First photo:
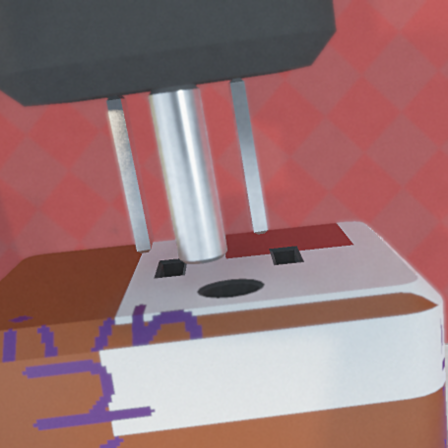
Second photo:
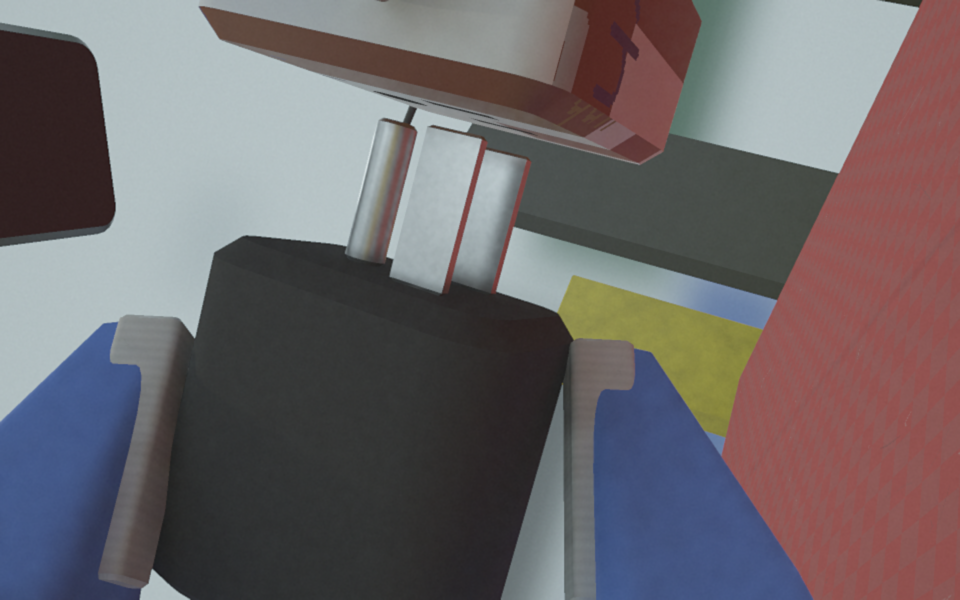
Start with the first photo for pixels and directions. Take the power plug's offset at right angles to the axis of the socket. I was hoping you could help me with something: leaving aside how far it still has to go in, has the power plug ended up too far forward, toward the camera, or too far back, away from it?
back

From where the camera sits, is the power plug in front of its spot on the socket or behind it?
behind

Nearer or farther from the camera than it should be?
farther

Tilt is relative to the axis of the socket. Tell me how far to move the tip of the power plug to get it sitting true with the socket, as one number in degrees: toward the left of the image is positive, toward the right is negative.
3°

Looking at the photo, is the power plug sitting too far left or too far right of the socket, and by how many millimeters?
Too far left, 2.4 mm
